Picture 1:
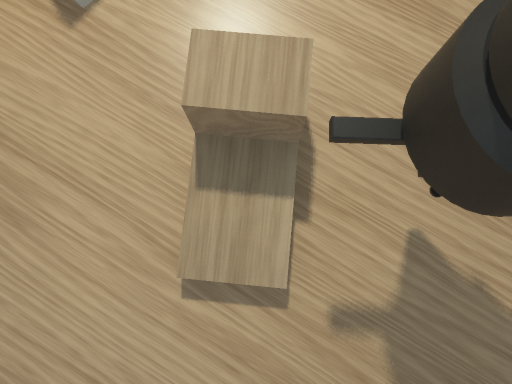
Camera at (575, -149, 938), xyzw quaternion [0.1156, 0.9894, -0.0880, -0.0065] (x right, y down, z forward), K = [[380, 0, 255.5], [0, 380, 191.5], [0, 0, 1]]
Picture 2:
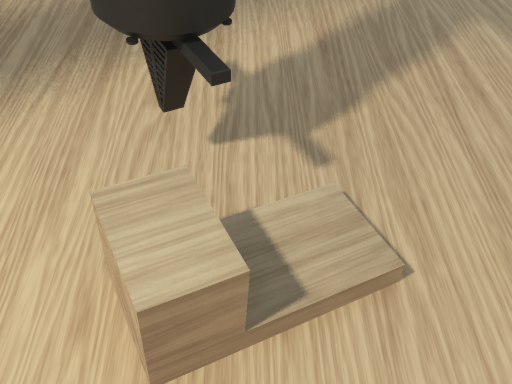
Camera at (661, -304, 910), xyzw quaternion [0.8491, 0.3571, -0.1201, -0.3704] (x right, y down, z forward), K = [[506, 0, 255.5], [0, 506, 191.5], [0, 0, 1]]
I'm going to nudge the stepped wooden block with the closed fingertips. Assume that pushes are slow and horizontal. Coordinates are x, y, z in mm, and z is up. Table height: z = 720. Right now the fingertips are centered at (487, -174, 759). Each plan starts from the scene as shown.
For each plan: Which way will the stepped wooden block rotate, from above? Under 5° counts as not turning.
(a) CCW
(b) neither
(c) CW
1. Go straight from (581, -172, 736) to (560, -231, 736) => b
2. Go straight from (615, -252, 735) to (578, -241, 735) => c
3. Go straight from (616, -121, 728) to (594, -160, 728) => b
